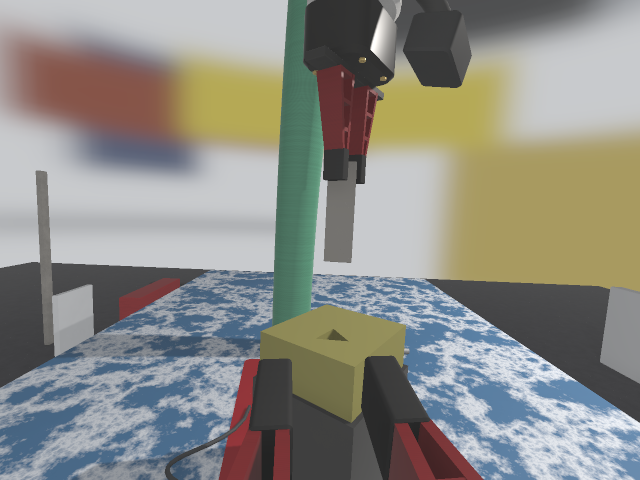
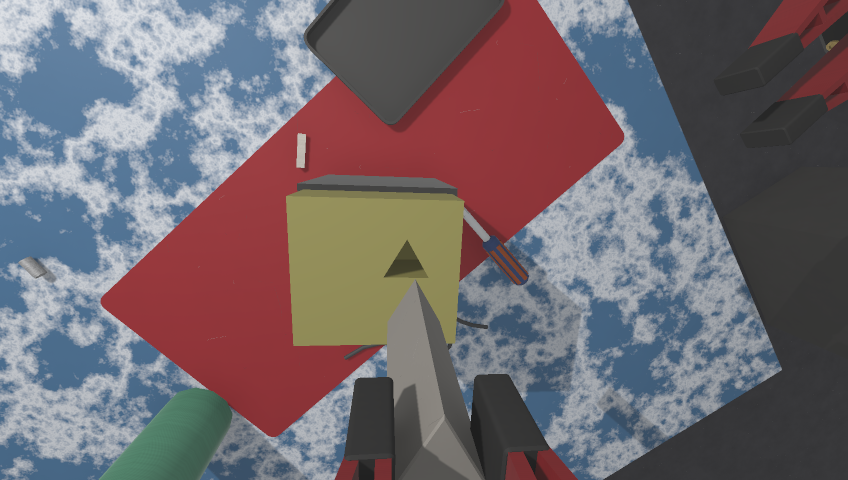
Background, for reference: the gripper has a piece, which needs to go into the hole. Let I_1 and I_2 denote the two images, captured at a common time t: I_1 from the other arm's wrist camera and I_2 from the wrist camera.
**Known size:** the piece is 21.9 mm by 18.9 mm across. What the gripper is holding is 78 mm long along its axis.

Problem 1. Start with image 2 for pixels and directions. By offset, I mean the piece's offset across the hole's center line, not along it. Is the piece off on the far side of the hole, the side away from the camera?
No
